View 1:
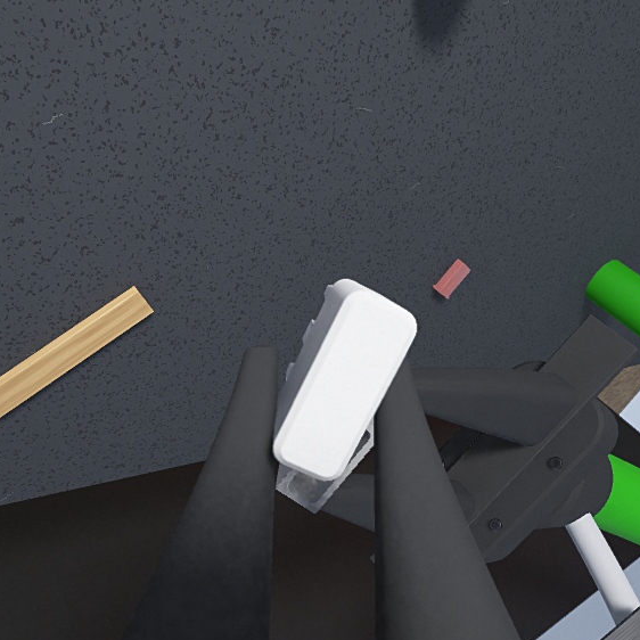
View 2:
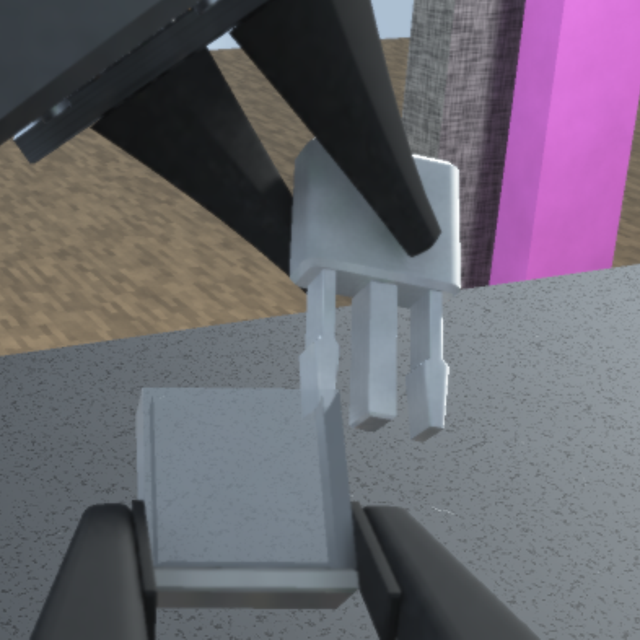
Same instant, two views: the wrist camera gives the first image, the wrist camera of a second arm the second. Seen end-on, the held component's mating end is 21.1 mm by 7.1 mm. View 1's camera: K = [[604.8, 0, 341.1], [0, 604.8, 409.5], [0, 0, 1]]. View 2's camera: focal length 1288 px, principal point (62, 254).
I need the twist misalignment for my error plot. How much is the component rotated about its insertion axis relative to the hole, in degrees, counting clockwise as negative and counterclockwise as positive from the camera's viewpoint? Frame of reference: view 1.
10.0°
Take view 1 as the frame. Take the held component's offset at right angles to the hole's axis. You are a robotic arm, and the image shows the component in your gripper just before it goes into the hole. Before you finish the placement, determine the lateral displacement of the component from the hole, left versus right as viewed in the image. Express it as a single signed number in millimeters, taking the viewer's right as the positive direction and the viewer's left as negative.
-1 mm
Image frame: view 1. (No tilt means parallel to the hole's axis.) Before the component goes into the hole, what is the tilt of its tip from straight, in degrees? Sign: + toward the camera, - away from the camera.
-5.3°
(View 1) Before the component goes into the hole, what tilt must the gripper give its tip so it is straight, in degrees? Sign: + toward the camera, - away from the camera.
+5.3°
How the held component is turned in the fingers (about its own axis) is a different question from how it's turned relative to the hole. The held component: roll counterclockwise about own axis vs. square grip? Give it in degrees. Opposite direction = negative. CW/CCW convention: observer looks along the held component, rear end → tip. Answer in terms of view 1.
-25.6
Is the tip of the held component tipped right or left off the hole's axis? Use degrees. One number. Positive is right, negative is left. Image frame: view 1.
-4.0
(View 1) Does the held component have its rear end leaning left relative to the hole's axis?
No
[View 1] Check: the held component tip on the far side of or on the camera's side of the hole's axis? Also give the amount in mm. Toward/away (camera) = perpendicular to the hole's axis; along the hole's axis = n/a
29 mm to the camera's side
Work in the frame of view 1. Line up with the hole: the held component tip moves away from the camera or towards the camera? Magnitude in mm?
29 mm away
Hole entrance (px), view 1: (328, 461)
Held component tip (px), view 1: (322, 336)
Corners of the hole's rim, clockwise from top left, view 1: (344, 414), (373, 434), (313, 505), (284, 487)
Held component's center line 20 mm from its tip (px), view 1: (330, 355)
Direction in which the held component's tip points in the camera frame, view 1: [-0.09, -0.28, 0.96]
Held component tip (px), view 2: (372, 424)
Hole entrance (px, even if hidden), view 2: (234, 403)
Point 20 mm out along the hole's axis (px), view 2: (226, 265)
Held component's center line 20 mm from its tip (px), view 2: (374, 299)
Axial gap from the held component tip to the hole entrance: 4 mm
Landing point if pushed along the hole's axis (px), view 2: (375, 447)
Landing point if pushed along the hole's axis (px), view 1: (323, 331)
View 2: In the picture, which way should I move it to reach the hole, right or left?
left
